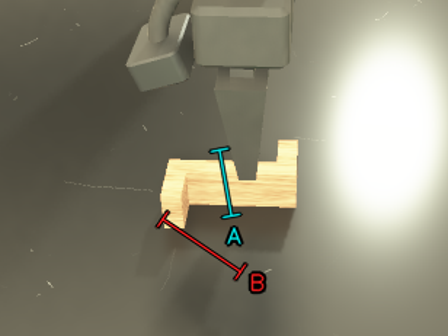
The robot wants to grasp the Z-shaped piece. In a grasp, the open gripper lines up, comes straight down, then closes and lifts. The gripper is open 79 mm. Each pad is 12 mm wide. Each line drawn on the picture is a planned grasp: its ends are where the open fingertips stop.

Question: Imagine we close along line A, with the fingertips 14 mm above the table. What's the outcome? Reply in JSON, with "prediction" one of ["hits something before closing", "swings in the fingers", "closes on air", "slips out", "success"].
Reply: {"prediction": "success"}
